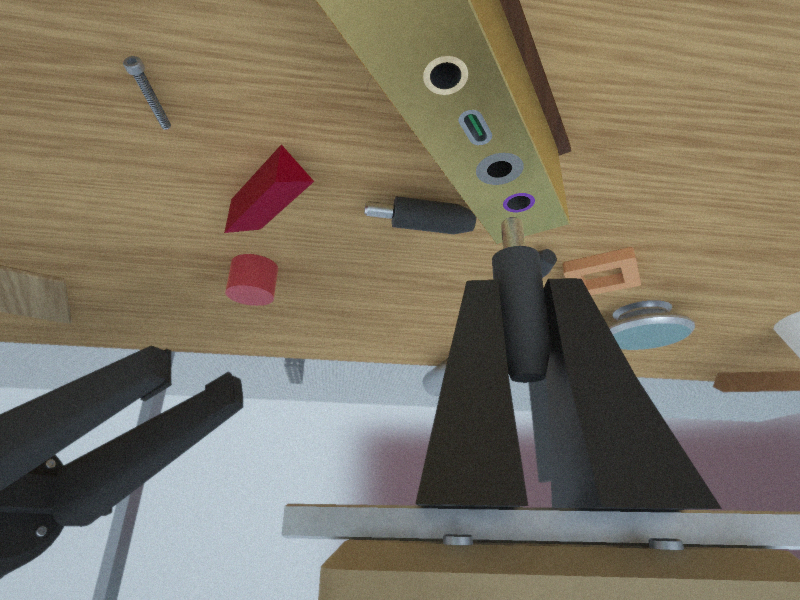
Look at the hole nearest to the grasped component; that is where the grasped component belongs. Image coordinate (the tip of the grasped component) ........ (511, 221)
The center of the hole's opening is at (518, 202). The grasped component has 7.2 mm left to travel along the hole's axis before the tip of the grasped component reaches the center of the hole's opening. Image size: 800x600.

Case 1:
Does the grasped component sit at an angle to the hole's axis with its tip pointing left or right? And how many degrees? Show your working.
Tip at (511, 221)
30 mm back along its center line: (522, 328)
If it were straight, that would be at (522, 328)
The difference has a component of 0.2 px right
At about 4.45 px/mm, that's 0.2 / 4.45 = 0.0 mm
Its tail end leans asin(0.0 / 30) = 0° that way
Final answer: 0 degrees
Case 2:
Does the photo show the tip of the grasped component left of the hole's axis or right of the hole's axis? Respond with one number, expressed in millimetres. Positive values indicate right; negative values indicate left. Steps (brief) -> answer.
Tip at (511, 221), hole at (518, 202)
Gap along the axis ≈ 7.2 mm
Pushed straight in, it lands at (509, 198)
Its miss has a component of 9.3 px left
Scale that way ≈ 3.87 px/mm
Offset = 9.3 / 3.87 = 2.4 mm
Final answer: -2.4
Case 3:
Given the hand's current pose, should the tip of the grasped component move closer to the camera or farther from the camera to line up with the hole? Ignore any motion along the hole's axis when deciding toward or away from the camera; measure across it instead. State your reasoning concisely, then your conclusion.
Tip at (511, 221), hole at (518, 202)
Gap along the axis ≈ 7.2 mm
Pushed straight in, it lands at (509, 198)
Its miss has a component of 5.6 px closer to the camera
Scale that way ≈ 2.25 px/mm
Offset = 5.6 / 2.25 = 2.5 mm
Final answer: farther
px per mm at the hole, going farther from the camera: 2.2
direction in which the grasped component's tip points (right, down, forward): [0.01, -0.90, 0.43]
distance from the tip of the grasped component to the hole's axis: 3.5 mm
